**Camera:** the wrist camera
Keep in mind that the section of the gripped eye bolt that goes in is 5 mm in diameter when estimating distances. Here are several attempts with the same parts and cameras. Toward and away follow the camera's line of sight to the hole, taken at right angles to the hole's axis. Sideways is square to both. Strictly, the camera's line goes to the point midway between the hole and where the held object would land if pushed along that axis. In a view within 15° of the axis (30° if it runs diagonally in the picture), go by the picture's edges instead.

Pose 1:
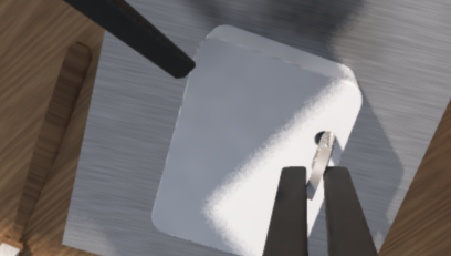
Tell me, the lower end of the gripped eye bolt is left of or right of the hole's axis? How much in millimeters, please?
1.9 mm right

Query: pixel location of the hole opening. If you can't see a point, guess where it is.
[323, 139]

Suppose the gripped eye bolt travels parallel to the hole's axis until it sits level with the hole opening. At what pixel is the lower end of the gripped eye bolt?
[328, 137]

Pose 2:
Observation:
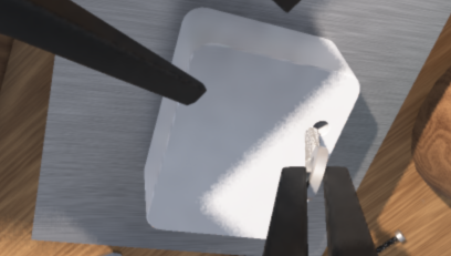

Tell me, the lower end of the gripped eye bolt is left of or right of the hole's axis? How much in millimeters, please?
3.6 mm left

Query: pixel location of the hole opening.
[320, 128]

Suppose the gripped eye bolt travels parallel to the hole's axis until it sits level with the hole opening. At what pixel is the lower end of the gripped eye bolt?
[311, 132]

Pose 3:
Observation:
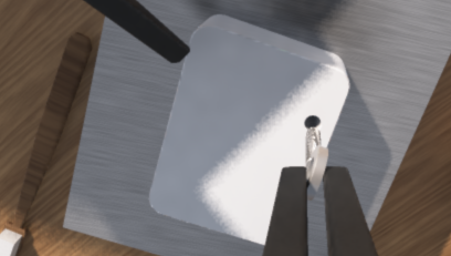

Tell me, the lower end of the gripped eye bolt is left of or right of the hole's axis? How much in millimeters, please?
0.0 mm

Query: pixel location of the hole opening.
[312, 123]

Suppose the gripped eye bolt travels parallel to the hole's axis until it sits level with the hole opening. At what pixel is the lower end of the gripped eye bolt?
[312, 123]
